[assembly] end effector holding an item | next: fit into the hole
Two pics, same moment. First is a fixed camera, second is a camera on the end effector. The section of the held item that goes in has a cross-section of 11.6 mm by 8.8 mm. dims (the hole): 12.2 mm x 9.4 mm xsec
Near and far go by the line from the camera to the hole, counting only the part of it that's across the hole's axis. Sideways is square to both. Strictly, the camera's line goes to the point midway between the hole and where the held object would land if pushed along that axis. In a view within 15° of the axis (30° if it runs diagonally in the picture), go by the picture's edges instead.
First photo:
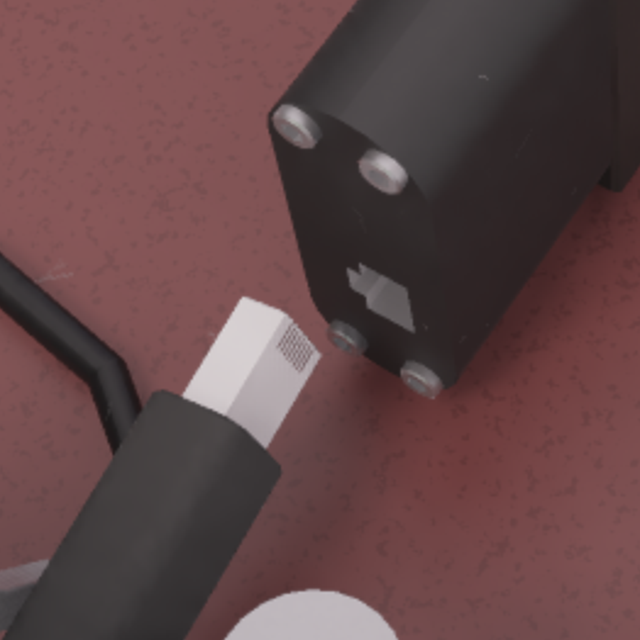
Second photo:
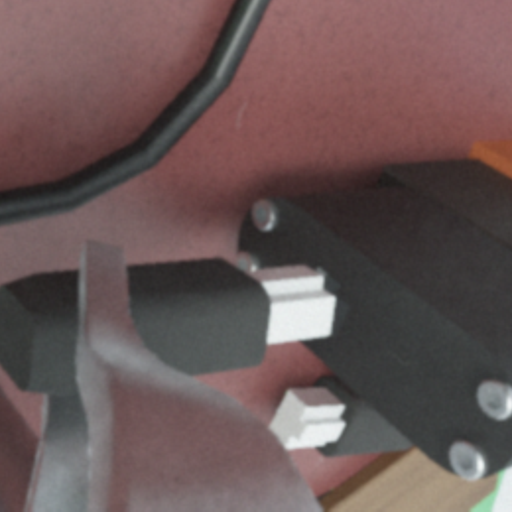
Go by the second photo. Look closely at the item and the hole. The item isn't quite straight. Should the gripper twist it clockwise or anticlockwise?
clockwise
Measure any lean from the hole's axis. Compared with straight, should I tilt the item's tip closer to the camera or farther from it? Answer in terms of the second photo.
Farther from the camera.
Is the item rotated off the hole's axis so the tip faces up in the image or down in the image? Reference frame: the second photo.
Down
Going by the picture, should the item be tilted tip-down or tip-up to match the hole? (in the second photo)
tip-up
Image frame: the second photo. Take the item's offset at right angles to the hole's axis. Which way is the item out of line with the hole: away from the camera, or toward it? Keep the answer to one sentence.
It is out of line toward the camera.
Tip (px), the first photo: [283, 324]
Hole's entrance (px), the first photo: [387, 298]
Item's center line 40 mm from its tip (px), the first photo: [112, 609]
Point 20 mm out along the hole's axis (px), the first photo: [296, 421]
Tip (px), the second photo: [310, 301]
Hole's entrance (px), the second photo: [318, 302]
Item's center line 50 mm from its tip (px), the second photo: [45, 332]
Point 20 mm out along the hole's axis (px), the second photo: [241, 316]
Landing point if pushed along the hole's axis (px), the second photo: [356, 293]
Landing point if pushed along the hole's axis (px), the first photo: [338, 250]
